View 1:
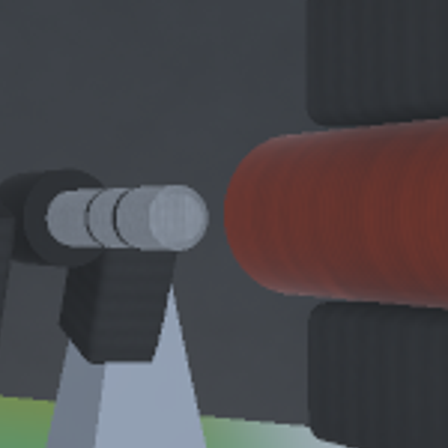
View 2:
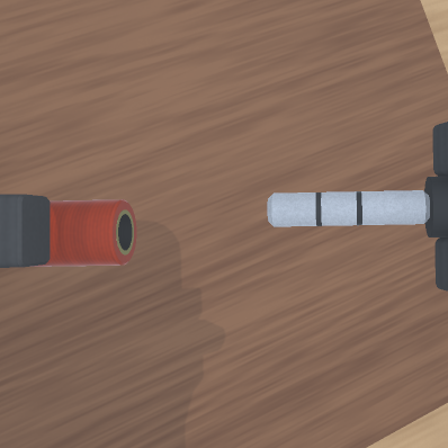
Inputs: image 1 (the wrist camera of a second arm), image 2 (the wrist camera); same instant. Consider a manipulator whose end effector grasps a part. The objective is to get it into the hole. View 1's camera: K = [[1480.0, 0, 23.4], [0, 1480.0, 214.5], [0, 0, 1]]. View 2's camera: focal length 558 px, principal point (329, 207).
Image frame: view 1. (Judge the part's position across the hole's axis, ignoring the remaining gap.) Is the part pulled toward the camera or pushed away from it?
pushed

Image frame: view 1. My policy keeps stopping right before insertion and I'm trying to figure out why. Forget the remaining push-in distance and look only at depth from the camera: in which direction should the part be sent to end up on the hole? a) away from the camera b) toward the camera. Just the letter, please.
b

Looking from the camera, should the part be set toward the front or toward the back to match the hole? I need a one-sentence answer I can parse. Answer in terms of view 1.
It should be set toward the front.
